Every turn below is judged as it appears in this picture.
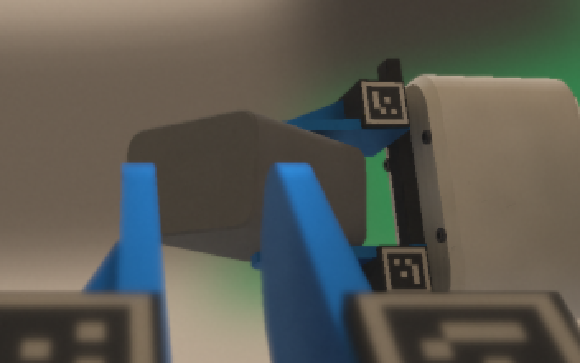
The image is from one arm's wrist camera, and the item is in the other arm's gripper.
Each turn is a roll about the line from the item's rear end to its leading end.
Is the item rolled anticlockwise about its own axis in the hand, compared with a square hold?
no
